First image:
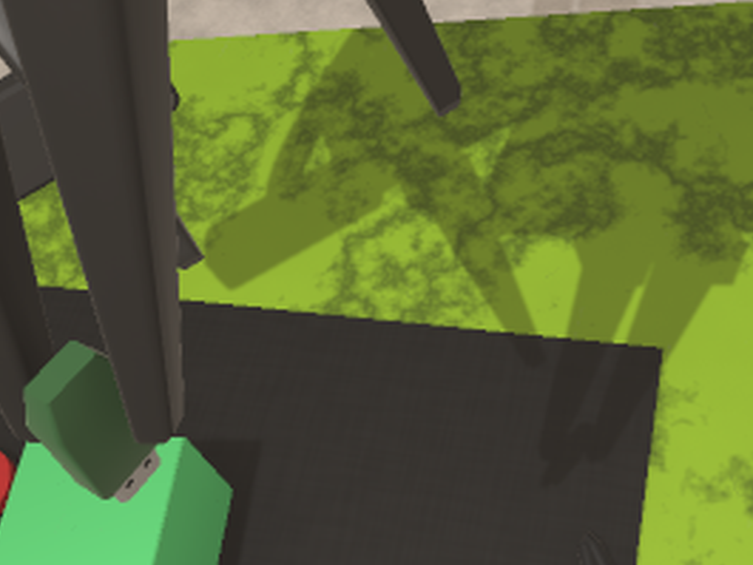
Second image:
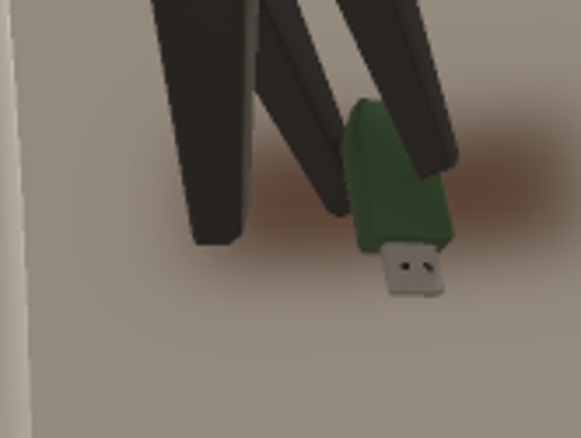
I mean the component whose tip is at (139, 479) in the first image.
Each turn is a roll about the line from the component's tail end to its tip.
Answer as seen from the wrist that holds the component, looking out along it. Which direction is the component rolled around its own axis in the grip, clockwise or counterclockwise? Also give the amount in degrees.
30 deg clockwise

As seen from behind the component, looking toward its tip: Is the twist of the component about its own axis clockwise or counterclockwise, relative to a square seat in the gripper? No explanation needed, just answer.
clockwise

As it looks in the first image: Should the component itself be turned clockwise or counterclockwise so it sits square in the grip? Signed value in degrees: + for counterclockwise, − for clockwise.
30
